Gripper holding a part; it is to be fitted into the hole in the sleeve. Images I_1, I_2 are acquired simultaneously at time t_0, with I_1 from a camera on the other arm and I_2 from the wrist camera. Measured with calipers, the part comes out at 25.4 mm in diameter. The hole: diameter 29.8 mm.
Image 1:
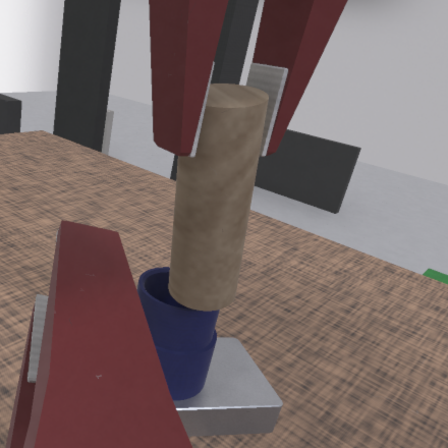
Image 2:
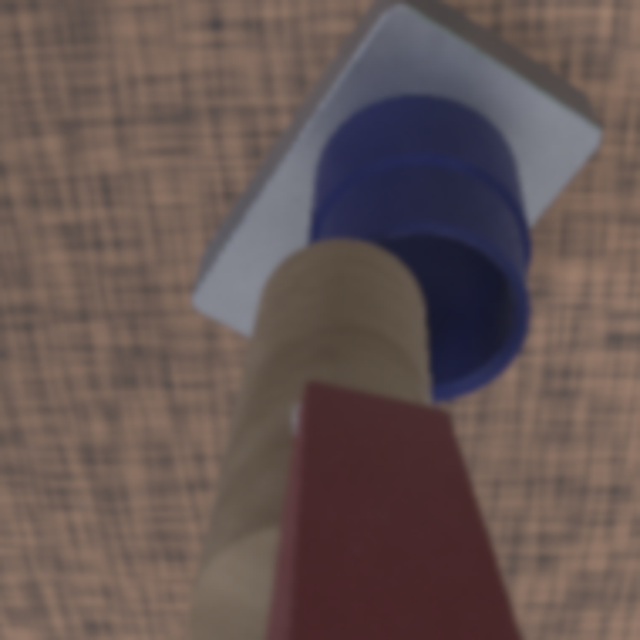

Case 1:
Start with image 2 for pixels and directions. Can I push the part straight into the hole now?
No. Swing the part's tail end 10.9° farther from the camera, pivoting on its leading end. Move the part 12.6 mm right and 5.1 mm farther from the camera. Then guide it straight in.
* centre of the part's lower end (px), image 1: (201, 289)
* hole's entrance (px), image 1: (180, 287)
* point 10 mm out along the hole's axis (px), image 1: (184, 266)
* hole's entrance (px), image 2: (422, 318)
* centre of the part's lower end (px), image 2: (340, 317)
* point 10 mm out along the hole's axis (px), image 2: (423, 355)
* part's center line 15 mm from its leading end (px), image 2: (337, 360)
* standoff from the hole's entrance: 7.4 mm
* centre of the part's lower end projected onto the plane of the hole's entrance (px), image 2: (342, 290)
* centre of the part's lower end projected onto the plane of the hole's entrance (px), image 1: (197, 305)
